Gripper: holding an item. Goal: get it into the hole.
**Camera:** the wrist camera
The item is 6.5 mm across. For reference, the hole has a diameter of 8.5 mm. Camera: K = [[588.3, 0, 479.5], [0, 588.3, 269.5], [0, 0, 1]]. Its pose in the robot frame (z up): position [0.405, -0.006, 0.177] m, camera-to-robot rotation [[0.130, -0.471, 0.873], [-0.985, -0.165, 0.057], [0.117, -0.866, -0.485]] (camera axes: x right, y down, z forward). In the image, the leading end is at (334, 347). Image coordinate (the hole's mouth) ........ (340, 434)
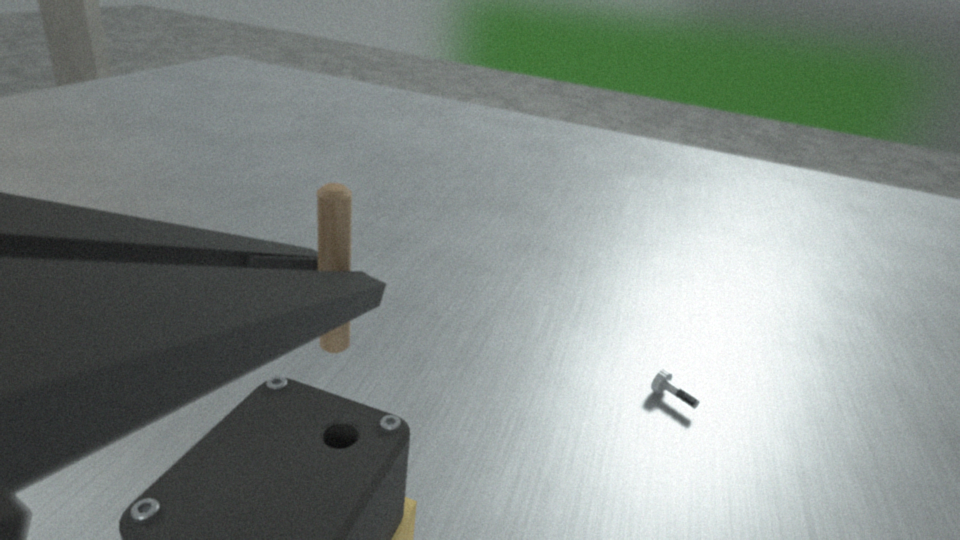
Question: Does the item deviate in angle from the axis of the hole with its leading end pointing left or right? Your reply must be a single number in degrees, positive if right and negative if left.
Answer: 0.0

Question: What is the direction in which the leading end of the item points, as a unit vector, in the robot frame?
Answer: [0.00, 0.00, -1.00]

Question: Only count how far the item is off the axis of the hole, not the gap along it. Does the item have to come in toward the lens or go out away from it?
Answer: out

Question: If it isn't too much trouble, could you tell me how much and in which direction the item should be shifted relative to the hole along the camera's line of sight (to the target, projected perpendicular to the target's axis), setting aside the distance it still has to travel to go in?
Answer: 0.8 mm away from the camera

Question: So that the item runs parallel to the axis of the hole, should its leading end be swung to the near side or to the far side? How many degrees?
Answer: 0.0°

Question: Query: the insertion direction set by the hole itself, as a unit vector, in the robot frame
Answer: [0.00, 0.00, -1.00]
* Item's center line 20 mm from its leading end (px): (334, 268)
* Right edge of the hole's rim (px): (358, 432)
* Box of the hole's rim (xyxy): [322, 421, 358, 447]
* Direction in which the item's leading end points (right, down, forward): [-0.12, 0.87, 0.49]
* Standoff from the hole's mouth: 26.7 mm
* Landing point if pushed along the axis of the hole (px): (335, 436)
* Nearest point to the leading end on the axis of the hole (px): (340, 345)
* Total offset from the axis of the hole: 1.5 mm
